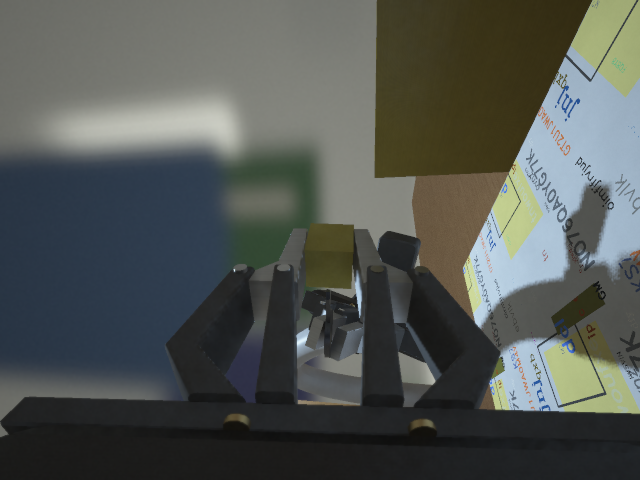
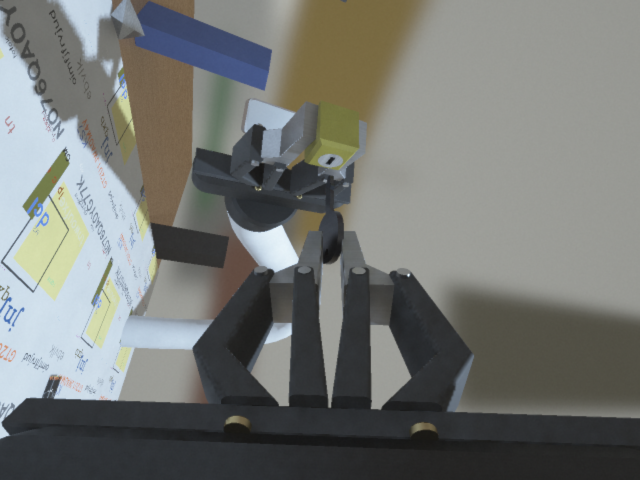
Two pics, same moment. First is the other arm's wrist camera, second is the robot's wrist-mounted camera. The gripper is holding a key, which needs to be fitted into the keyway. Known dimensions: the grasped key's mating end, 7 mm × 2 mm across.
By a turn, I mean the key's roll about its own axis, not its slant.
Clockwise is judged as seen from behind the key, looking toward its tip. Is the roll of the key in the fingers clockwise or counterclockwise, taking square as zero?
Clockwise
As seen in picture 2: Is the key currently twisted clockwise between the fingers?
Yes
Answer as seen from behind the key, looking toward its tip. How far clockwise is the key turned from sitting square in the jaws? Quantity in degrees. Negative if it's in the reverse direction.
23.9
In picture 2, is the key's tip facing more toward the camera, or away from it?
Away
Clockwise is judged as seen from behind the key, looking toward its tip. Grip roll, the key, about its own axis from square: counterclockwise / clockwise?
Clockwise
